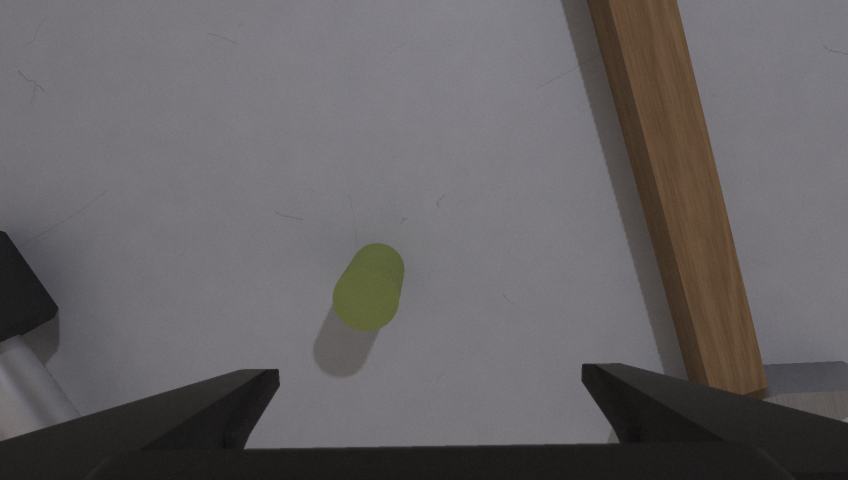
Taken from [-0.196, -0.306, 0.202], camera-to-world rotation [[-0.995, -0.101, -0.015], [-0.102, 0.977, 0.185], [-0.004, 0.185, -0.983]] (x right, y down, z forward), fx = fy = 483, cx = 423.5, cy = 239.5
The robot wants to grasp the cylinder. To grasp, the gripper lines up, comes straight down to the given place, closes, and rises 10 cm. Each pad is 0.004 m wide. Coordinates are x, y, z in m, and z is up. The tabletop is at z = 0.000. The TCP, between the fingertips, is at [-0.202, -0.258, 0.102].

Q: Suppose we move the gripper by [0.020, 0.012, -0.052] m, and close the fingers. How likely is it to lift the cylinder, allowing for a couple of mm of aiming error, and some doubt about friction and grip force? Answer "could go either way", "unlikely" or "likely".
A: unlikely
